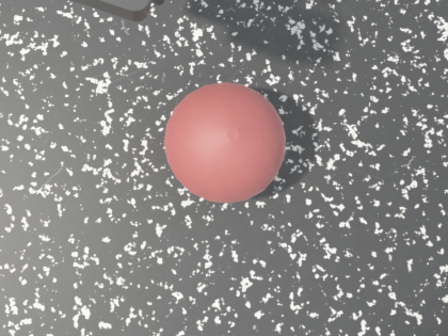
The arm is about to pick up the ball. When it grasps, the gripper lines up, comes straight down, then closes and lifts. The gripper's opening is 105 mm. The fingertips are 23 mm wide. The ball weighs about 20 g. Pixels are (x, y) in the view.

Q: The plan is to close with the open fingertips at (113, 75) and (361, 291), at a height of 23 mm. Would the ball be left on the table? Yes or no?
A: No
